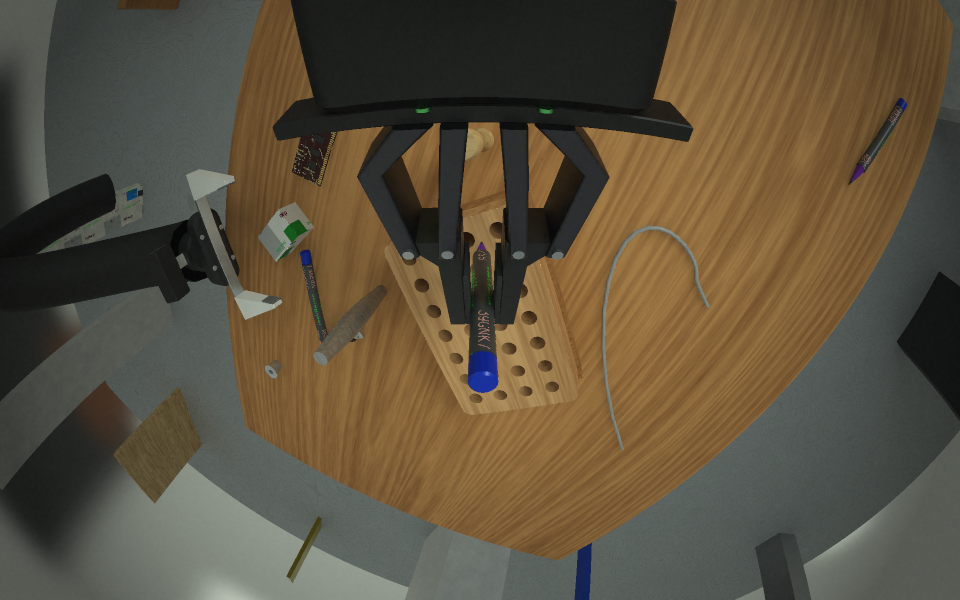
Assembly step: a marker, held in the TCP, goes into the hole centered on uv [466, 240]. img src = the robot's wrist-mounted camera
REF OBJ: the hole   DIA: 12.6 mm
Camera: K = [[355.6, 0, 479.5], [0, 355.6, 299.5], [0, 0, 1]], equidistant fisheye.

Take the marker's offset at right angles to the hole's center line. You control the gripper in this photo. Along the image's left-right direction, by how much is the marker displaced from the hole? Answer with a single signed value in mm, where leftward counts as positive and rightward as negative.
-11.6 mm
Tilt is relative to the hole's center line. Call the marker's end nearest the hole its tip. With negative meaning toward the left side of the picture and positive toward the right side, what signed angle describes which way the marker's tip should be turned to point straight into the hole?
+11°
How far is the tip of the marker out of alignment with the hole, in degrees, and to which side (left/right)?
11 degrees, left
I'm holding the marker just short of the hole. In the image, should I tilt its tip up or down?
Down
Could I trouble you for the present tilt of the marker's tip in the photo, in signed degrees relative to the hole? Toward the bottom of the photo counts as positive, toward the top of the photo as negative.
-4°
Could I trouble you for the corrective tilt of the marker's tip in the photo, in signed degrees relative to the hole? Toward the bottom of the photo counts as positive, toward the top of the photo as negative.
+4°
